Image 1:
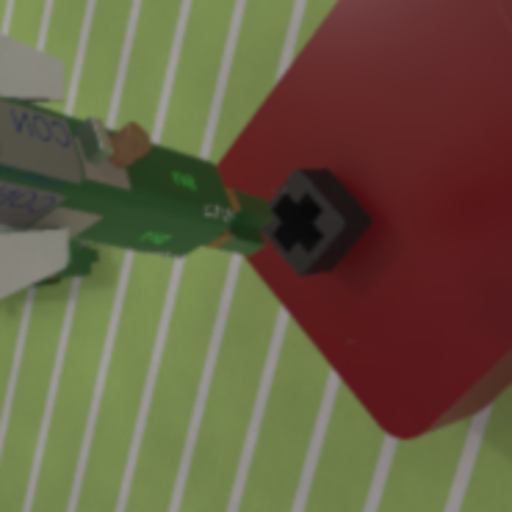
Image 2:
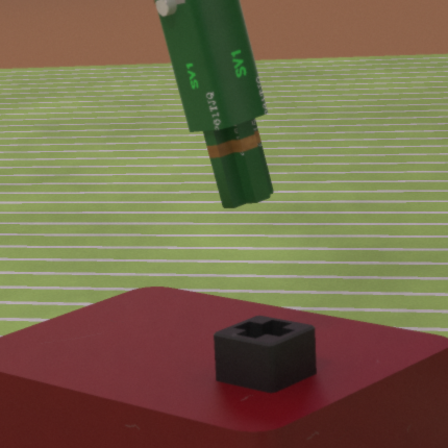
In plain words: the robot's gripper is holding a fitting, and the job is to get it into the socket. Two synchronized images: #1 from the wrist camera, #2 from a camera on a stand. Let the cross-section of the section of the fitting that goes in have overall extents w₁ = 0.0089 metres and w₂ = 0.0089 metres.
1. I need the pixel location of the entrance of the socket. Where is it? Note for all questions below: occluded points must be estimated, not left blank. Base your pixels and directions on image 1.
[297, 222]
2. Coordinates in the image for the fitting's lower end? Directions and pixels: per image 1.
[247, 224]
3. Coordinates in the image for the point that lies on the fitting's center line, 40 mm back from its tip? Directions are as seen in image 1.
[62, 176]
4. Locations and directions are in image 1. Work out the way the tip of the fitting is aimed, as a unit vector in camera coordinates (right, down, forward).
[0.63, 0.19, 0.75]
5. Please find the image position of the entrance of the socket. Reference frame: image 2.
[264, 328]
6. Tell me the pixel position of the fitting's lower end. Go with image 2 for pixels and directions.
[248, 200]
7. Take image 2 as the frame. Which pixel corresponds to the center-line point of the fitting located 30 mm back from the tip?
[205, 32]
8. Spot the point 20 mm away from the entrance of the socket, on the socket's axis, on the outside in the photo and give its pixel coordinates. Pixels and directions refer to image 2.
[259, 216]
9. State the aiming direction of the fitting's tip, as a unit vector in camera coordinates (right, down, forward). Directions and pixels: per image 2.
[0.27, 0.94, 0.20]
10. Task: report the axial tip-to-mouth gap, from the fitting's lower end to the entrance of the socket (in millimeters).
21 mm
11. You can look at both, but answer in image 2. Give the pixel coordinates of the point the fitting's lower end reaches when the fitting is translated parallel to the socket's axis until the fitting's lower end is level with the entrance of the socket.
[254, 319]
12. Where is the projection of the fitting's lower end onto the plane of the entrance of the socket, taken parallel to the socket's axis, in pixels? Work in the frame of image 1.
[329, 217]
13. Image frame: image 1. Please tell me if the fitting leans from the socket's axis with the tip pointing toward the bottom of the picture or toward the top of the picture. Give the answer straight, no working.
Down
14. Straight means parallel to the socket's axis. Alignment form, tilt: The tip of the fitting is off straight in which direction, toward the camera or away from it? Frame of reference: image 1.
The tip is off straight by 5° away from the camera.
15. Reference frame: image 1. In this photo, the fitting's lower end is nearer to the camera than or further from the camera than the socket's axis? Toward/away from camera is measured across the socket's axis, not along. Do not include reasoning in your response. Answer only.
Nearer
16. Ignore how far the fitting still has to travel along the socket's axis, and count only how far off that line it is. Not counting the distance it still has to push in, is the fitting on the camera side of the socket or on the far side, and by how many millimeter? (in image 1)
On the camera side, 6 mm.
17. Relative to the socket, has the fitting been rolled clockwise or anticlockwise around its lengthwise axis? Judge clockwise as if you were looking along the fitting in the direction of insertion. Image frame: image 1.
Clockwise
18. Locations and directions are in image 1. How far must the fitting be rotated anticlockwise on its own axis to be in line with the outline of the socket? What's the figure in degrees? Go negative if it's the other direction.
15
